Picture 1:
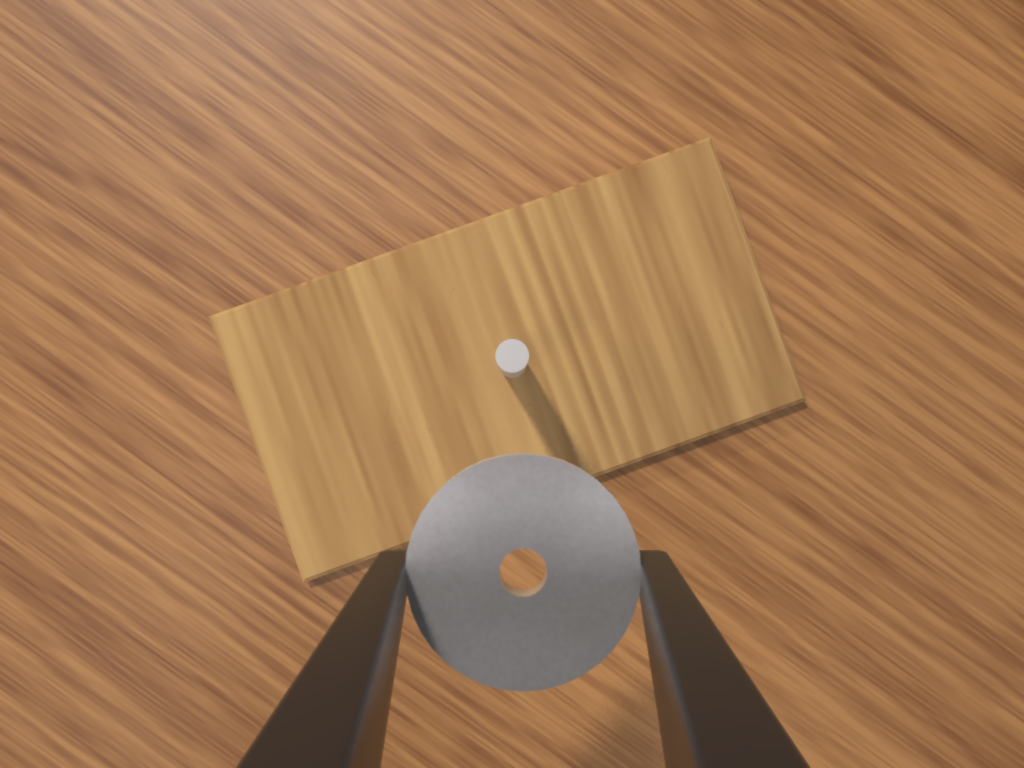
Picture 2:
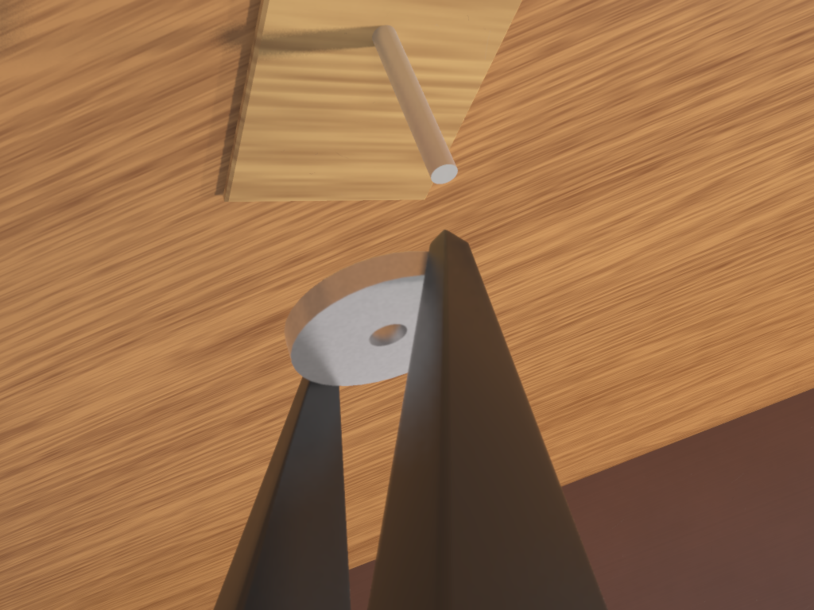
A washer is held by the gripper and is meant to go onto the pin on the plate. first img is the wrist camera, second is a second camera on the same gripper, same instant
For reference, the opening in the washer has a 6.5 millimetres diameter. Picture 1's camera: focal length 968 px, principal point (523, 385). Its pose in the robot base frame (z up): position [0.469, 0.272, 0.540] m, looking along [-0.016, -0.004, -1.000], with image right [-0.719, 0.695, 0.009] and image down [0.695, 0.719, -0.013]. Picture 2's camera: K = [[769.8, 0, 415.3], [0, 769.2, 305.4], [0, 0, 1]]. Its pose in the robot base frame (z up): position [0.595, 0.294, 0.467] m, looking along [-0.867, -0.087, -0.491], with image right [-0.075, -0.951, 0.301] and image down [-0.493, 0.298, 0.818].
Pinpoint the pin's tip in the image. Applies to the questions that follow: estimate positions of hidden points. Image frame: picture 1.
(512, 355)

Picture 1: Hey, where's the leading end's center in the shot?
(523, 566)

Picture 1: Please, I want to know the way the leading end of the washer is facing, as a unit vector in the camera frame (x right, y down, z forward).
[0.00, 0.02, 1.00]

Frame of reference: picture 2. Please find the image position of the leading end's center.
(379, 310)

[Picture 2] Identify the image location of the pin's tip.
(444, 174)

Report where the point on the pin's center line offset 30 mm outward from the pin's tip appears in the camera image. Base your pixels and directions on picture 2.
(492, 285)

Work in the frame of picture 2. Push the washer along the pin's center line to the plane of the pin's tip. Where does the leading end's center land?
(321, 140)

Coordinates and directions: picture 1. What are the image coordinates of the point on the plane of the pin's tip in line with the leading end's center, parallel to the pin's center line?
(521, 528)

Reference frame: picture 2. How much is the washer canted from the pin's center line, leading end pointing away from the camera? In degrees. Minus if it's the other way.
0

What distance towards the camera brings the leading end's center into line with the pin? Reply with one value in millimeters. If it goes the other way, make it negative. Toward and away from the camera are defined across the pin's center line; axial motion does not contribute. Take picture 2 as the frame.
-24

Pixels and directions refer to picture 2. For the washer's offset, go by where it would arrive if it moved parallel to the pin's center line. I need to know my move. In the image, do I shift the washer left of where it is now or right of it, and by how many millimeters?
Right of it, 21 mm

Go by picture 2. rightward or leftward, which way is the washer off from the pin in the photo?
leftward
